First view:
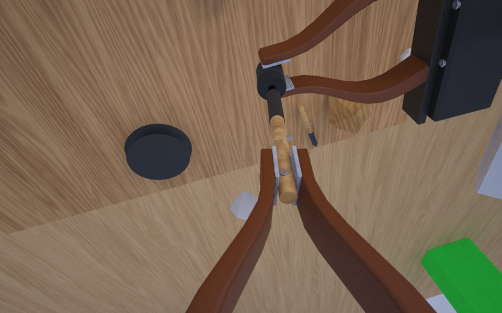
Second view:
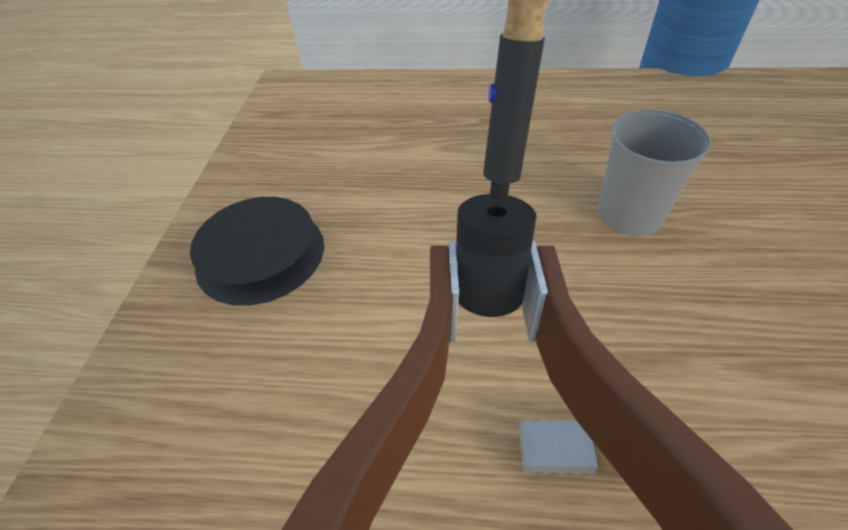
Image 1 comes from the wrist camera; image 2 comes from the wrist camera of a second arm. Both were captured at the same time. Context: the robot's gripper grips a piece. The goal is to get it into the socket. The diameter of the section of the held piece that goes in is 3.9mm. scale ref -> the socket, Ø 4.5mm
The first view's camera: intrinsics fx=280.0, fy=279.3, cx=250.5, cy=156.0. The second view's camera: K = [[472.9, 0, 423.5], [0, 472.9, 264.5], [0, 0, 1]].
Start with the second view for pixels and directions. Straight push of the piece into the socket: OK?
Not yet. Swing the piece's back end 2.5 degrees left, pivoting on its tip. Then slide it straight in.
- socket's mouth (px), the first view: (271, 88)
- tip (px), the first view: (272, 91)
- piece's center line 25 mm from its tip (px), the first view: (276, 114)
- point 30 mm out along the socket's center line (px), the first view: (276, 117)
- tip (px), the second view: (498, 195)
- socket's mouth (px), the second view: (496, 211)
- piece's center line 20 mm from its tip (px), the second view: (512, 101)
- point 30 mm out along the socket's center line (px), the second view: (511, 68)
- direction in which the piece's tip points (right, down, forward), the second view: [-0.04, 0.80, 0.60]
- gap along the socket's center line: 4.0 mm
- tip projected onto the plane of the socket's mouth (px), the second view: (497, 212)
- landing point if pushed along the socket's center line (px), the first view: (272, 88)
